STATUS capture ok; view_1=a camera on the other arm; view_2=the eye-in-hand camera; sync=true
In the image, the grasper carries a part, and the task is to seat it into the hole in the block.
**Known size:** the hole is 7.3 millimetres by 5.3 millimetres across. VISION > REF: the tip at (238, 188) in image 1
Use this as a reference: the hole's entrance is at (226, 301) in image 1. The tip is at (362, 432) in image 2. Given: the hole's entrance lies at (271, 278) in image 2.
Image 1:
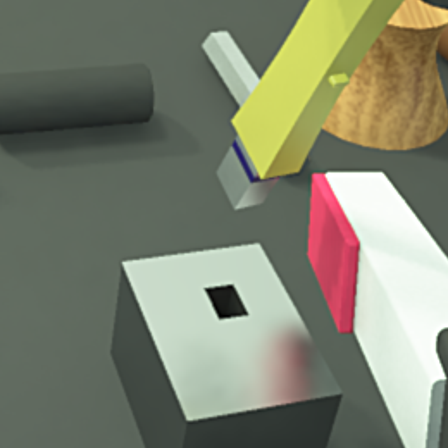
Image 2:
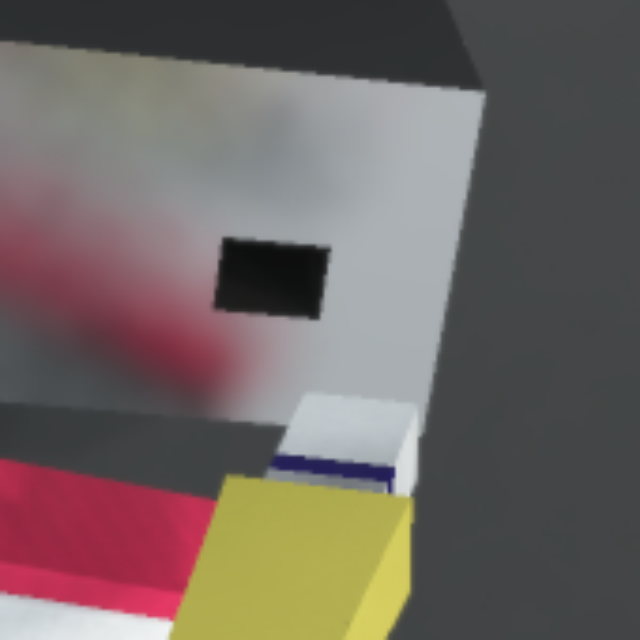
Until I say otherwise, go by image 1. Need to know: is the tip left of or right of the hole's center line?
left
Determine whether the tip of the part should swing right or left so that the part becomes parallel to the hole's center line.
right
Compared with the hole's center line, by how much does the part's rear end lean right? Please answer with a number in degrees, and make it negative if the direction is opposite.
13
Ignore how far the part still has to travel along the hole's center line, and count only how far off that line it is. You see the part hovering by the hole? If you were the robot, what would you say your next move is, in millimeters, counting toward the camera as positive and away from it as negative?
+3.4 mm
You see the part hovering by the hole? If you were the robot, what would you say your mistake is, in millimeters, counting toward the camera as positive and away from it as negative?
-3.4 mm
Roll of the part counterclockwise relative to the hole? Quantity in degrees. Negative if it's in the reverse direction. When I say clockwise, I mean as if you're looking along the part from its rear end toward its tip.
8
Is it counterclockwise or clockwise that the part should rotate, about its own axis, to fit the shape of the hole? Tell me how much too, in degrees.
clockwise, 8 degrees
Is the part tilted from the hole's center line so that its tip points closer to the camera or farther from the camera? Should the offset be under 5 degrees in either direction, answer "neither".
farther
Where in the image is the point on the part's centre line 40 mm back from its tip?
(339, 24)
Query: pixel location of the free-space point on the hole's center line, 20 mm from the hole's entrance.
(245, 209)
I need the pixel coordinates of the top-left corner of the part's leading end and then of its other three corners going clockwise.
(215, 173), (242, 167), (261, 204), (234, 210)
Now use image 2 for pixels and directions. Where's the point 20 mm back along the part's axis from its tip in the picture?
(285, 611)
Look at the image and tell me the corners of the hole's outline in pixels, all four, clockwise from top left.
(222, 236), (331, 247), (319, 320), (212, 310)
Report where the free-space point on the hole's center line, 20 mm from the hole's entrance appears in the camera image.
(300, 416)
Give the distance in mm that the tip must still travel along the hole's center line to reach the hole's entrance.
21.0 mm
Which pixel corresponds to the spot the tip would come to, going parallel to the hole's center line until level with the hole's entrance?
(326, 286)
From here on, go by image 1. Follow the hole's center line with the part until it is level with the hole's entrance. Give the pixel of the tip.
(219, 285)
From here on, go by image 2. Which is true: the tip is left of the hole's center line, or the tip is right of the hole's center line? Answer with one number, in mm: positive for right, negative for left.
3.5
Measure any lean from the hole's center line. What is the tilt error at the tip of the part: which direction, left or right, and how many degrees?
Right, 19°
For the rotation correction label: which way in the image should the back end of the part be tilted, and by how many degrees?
Right, 19°
